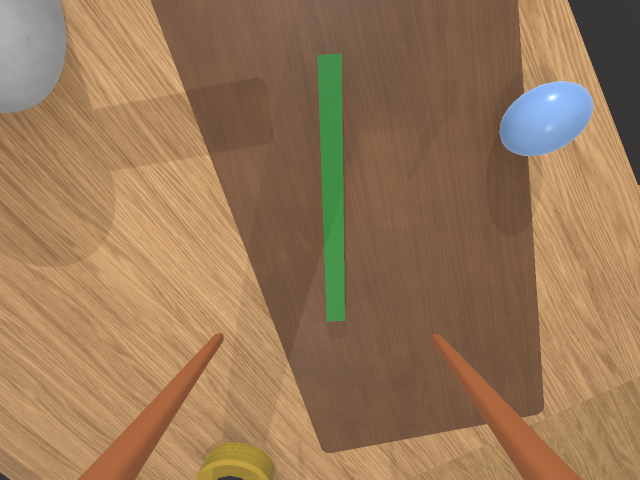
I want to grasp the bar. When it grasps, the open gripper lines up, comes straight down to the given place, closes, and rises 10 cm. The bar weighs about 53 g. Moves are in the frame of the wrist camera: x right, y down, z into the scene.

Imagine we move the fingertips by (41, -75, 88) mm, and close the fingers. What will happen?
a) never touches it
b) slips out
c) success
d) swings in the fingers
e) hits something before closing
c
